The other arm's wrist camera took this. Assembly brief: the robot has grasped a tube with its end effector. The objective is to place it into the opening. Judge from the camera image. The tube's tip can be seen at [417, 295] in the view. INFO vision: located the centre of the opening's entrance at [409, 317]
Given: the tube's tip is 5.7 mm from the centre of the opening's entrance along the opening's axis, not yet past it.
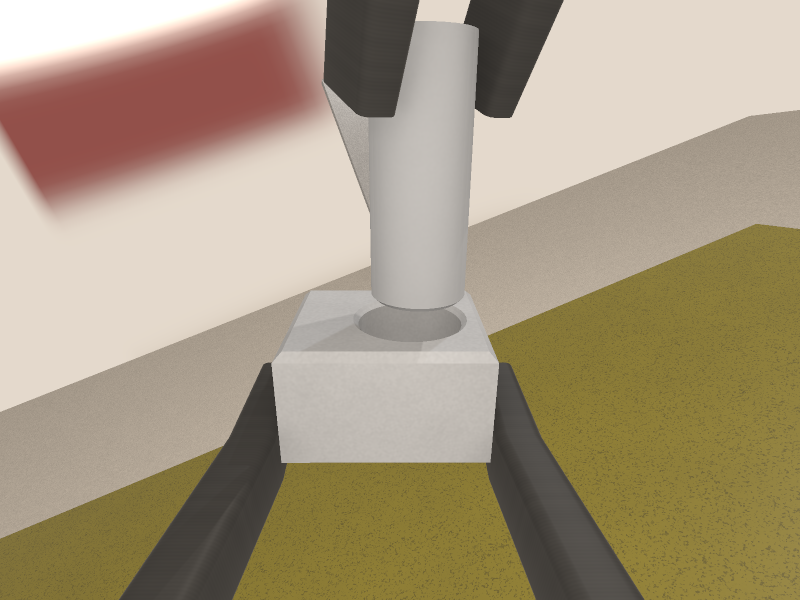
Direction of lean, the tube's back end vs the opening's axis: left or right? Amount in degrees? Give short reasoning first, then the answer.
Tip at [417, 295]
50 mm back along its center line: [422, 48]
If it were straight, that would be at [422, 48]
The difference has a component of 0.0 px left
At about 5.29 px/mm, that's 0.0 / 5.29 = 0.0 mm
Its back end leans asin(0.0 / 50) = 0° that way
Answer: 0°
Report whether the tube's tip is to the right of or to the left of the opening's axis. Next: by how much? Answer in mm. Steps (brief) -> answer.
Tip at [417, 295], opening at [409, 317]
Gap along the axis ≈ 5.7 mm
Pushed straight in, it lands at [417, 319]
Its miss has a component of 7.3 px right
Scale that way ≈ 4.32 px/mm
Offset = 7.3 / 4.32 = 1.7 mm
Answer: 1.7 mm right
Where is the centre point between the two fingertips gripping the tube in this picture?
[422, 99]
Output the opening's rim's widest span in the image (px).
103
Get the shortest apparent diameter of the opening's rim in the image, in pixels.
40
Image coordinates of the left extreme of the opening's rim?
[358, 316]
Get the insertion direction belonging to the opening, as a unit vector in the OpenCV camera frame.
[0.00, 0.93, 0.36]
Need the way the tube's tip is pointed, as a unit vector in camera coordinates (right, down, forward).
[0.00, 0.93, 0.36]
